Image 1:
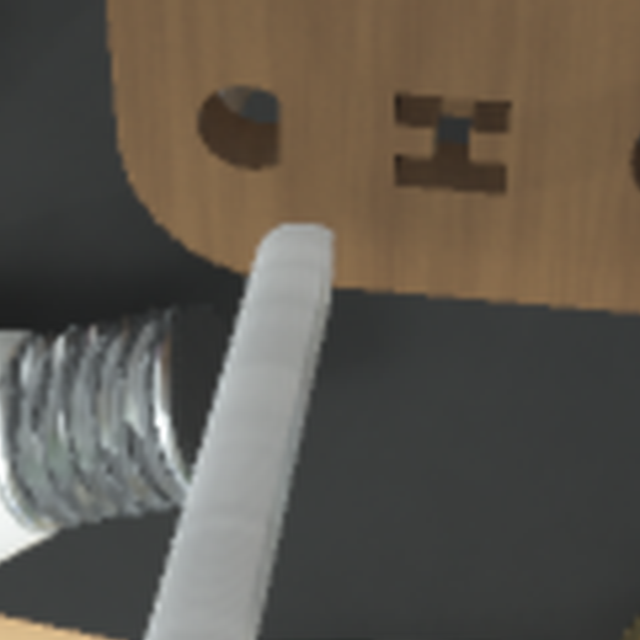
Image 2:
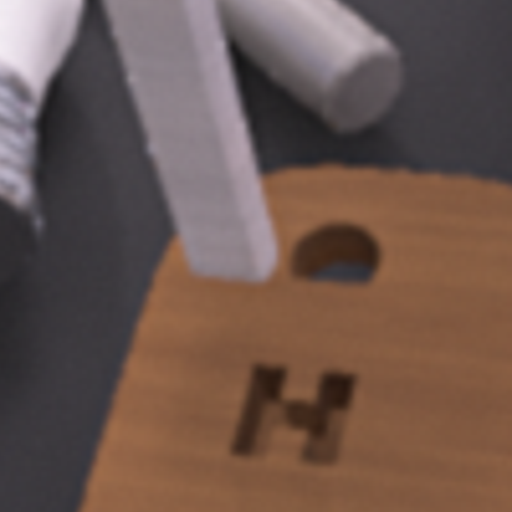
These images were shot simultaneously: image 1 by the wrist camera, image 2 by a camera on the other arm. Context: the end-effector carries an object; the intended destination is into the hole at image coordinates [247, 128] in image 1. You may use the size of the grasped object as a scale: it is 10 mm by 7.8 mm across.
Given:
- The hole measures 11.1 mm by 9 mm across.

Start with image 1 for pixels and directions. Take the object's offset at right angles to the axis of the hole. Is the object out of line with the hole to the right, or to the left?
right
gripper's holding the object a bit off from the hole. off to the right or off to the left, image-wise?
to the right
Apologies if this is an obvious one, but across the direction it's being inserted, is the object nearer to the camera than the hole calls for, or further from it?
further
